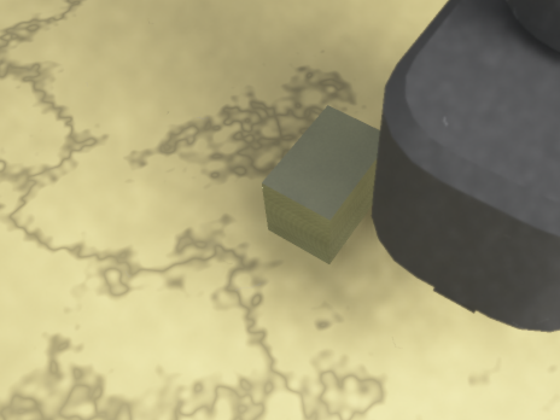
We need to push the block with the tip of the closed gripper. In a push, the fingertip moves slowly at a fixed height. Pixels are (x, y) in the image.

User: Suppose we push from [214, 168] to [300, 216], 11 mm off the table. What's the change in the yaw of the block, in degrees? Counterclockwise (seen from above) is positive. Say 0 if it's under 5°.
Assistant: 27
